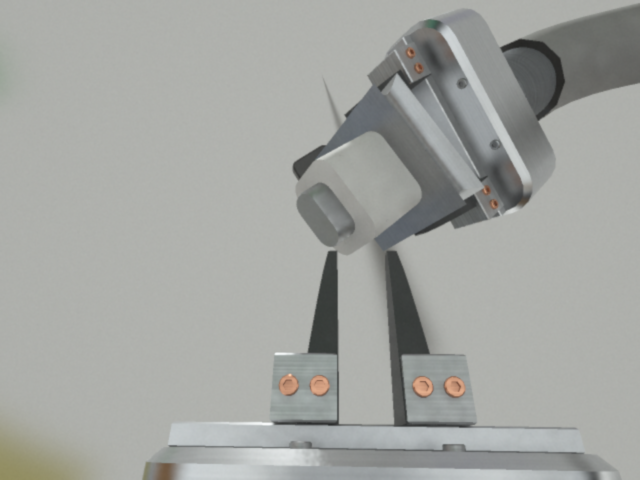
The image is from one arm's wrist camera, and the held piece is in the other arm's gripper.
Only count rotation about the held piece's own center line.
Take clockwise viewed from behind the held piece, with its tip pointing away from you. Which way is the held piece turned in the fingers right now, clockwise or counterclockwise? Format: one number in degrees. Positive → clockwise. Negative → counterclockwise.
9.4

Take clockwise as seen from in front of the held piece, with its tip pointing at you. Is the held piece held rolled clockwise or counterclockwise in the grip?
Counterclockwise
